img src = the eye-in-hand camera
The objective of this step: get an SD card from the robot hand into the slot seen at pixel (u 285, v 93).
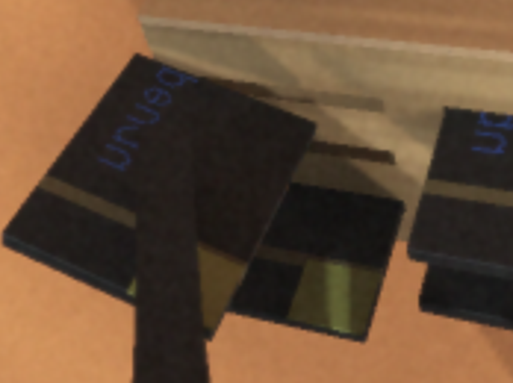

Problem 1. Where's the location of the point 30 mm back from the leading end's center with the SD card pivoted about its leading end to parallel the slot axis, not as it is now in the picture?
(126, 305)
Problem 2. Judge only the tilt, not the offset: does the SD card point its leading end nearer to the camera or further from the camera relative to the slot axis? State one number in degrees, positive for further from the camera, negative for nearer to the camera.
9
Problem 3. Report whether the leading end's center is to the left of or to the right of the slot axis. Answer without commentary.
left
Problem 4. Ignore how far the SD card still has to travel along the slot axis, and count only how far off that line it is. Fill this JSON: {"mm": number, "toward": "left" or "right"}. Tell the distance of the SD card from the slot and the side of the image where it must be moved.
{"mm": 6.9, "toward": "right"}
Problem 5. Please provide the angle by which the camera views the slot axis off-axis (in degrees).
53°
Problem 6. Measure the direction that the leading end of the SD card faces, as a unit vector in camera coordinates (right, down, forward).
[0.42, -0.52, 0.74]
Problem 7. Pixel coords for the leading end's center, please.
(224, 91)
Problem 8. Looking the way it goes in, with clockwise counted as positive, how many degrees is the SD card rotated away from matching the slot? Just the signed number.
+18
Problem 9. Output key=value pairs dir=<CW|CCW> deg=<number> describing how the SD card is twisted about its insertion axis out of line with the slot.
dir=CW deg=18
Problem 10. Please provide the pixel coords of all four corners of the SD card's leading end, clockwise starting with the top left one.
(136, 51), (318, 121), (315, 134), (135, 63)
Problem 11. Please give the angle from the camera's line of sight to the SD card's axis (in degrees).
46°
